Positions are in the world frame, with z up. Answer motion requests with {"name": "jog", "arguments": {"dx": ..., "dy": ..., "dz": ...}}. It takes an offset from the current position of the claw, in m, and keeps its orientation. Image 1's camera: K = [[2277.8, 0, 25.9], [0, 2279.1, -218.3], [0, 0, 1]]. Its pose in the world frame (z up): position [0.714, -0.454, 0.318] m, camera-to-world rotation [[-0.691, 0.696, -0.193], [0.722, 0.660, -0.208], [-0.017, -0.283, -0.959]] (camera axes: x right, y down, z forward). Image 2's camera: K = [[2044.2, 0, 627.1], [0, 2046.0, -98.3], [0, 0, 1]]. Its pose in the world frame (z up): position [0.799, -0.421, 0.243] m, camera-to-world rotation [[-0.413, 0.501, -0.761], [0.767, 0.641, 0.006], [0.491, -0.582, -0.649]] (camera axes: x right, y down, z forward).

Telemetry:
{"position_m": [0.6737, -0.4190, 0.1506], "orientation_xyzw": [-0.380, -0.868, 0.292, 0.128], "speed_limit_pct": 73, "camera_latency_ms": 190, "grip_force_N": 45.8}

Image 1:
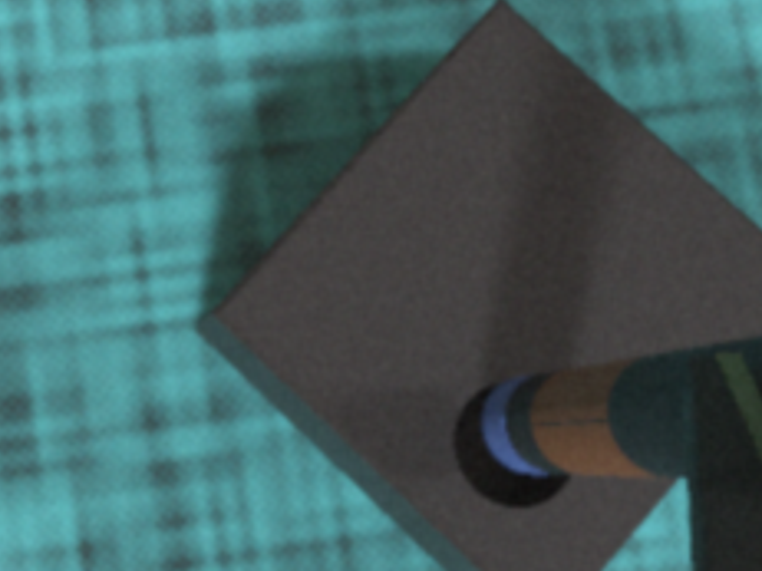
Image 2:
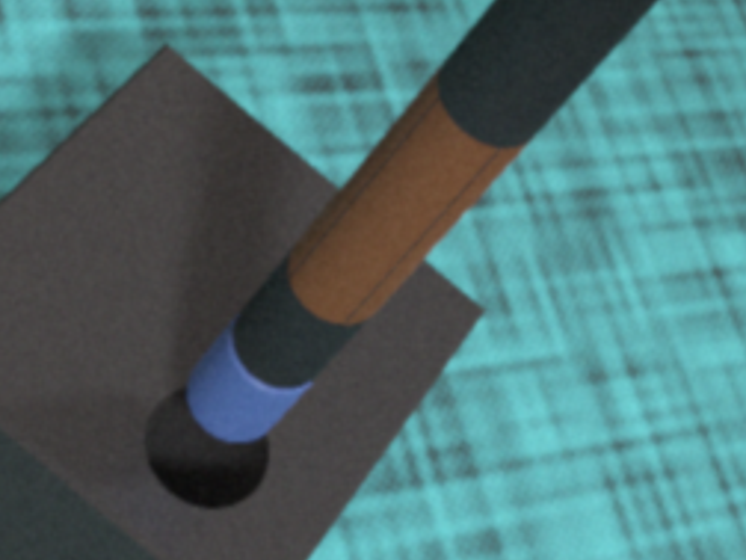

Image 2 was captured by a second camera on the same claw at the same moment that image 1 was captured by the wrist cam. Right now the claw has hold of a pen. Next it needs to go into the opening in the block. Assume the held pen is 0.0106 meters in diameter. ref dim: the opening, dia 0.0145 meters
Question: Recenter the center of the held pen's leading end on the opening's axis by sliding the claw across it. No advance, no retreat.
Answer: {"name": "jog", "arguments": {"dx": 0.0016, "dy": 0.0014, "dz": 0.0000}}
